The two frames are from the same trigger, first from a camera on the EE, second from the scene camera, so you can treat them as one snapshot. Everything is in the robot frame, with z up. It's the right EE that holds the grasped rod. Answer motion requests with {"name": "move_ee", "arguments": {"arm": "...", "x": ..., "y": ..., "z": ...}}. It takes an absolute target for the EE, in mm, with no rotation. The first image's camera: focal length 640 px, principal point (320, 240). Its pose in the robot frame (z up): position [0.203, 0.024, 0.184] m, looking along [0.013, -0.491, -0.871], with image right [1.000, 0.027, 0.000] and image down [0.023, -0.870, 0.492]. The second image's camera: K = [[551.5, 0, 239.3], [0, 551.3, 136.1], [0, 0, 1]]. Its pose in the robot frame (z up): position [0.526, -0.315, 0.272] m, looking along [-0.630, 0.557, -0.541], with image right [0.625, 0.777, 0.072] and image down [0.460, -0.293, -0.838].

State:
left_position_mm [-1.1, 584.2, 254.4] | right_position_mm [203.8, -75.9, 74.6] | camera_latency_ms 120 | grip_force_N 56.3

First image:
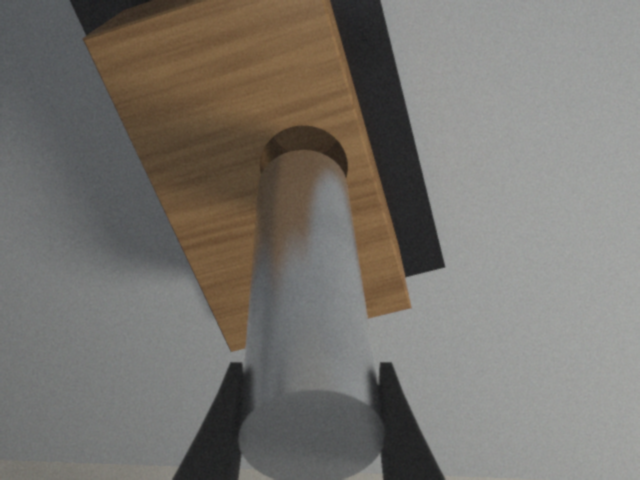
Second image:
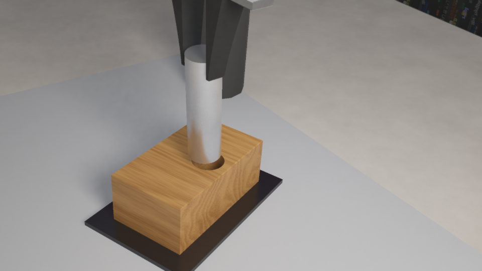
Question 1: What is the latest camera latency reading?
120 ms
